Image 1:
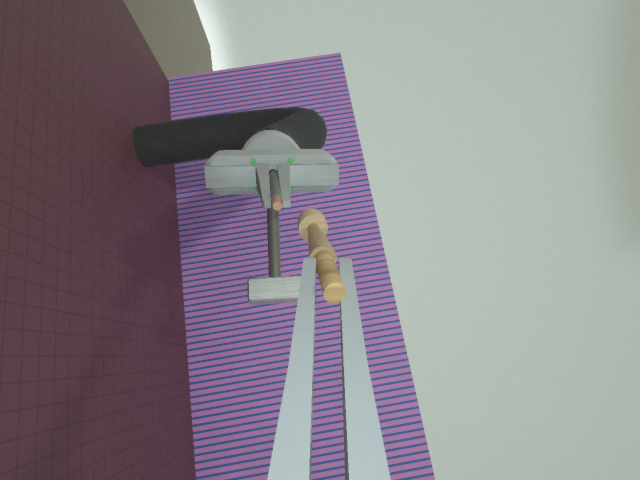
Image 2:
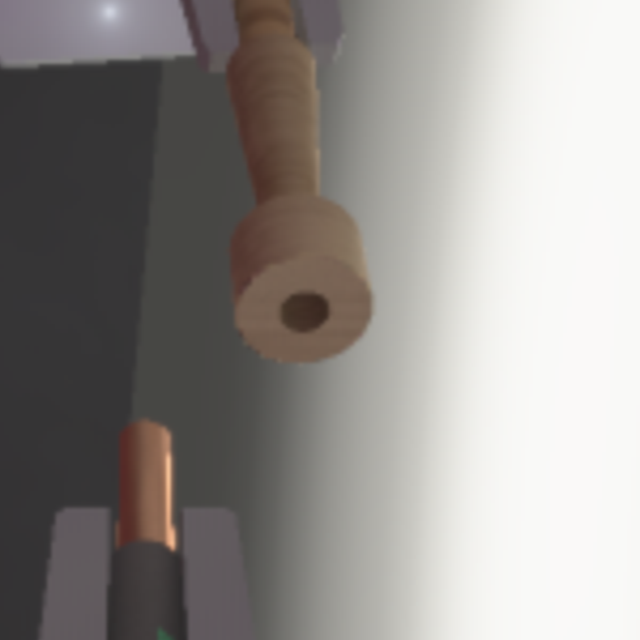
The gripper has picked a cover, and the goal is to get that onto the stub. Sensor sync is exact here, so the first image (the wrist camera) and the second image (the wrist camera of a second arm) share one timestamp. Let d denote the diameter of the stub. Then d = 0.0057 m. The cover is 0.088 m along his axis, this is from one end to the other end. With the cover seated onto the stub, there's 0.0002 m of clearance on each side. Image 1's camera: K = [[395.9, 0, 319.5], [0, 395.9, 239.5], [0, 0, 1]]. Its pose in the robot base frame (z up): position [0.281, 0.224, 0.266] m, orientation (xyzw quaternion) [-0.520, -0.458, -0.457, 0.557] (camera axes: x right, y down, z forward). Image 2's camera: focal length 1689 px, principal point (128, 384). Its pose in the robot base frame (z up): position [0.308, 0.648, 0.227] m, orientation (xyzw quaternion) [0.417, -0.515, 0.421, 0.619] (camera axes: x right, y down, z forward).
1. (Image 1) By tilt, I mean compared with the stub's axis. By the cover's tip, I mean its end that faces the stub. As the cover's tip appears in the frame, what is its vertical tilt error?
Tip tilted up
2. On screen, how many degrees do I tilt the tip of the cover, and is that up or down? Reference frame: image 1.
2°, down
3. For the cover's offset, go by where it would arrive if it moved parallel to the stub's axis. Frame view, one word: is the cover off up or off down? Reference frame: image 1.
down
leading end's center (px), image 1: (311, 221)
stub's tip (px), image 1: (277, 206)
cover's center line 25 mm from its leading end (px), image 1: (315, 236)
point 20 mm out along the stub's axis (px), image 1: (278, 214)
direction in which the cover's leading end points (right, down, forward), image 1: [-0.12, -0.35, 0.93]
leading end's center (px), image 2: (304, 312)
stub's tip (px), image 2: (144, 440)
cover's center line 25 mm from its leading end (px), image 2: (287, 192)
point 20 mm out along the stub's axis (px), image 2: (142, 334)
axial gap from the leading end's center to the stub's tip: 16 mm
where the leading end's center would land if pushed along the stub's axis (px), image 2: (316, 398)
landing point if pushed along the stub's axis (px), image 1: (308, 214)
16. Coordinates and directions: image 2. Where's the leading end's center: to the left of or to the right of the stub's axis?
right
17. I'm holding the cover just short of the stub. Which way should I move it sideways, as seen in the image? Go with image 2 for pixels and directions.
Left.
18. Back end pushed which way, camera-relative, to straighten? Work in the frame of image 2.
Away from the camera.
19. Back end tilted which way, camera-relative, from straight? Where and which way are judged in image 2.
Toward the camera.
